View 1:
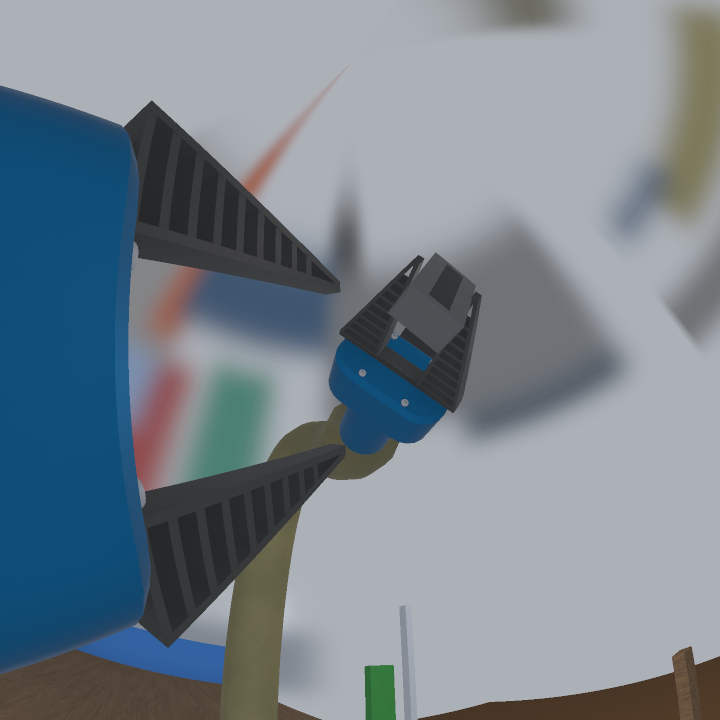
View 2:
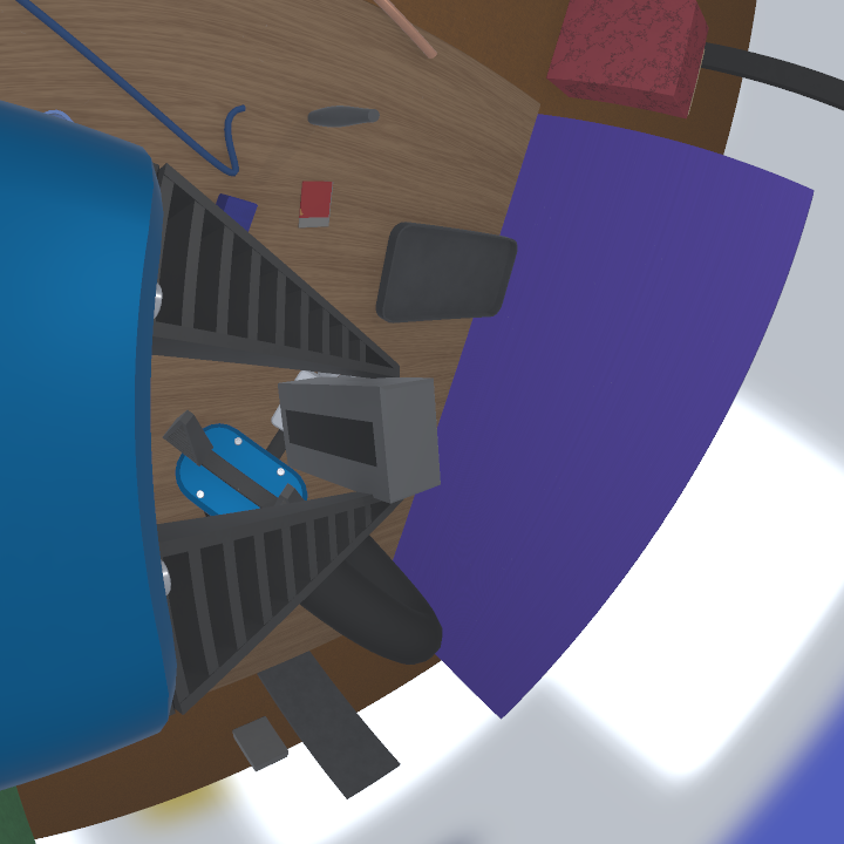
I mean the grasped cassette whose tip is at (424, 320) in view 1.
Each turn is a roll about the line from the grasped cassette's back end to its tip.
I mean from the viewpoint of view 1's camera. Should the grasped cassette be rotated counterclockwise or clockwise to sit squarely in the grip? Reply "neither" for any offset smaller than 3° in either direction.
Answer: counterclockwise
